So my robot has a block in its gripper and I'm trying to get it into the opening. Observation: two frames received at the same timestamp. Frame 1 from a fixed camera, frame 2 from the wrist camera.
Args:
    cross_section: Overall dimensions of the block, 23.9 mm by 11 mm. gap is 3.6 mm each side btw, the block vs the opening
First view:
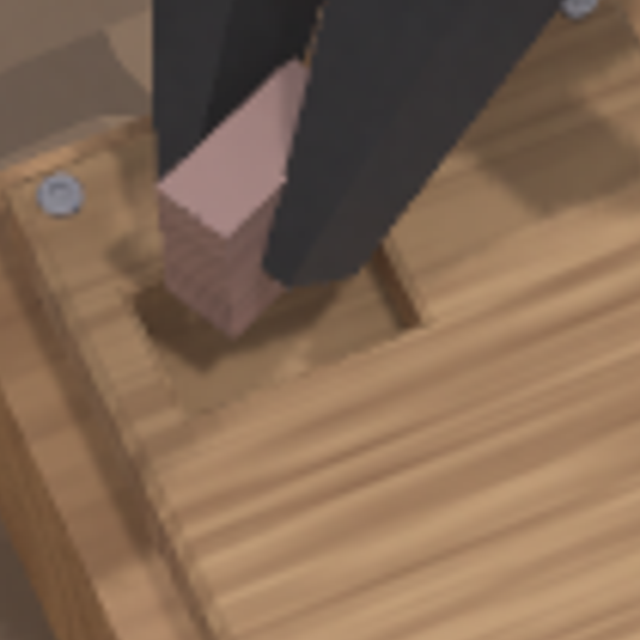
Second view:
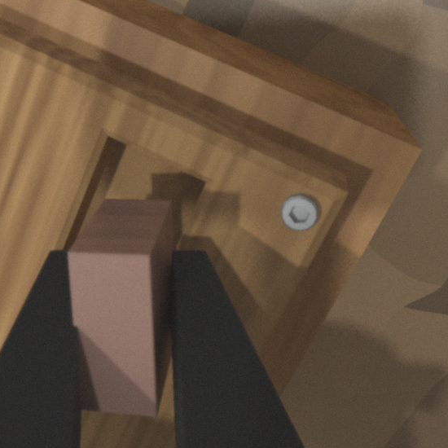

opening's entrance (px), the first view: [275, 304]
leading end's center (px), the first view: [267, 251]
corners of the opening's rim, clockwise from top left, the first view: [127, 290], [362, 198], [423, 318], [186, 412]
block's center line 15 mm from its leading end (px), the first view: [261, 180]
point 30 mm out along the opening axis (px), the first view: [272, 178]
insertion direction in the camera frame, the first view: [0.04, 0.38, 0.92]
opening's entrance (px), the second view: [120, 239]
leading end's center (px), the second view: [141, 267]
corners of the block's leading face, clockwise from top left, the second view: [105, 198], [172, 199], [176, 334], [113, 330]
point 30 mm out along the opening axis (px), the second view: [55, 320]
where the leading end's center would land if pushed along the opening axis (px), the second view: [146, 260]
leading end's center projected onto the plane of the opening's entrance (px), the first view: [267, 264]

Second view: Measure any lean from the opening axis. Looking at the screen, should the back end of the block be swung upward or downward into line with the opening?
upward

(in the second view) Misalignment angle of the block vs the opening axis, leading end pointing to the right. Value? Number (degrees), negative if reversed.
-4

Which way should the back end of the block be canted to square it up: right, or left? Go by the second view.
It should be canted left.

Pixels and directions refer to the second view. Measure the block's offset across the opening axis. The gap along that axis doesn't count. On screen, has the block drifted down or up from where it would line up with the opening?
Down

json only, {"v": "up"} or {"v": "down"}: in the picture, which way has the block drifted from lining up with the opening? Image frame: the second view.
{"v": "down"}

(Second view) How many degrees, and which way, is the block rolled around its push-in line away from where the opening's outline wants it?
25° counterclockwise.

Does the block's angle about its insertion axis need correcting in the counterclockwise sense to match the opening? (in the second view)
No.

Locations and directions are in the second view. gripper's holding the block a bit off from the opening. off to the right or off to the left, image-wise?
to the right

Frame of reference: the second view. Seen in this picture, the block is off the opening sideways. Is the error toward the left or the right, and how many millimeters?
Toward the right, 4.5 mm

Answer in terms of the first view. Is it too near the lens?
No

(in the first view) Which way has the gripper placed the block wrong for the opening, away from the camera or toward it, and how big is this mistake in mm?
Away from the camera, 5.5 mm.
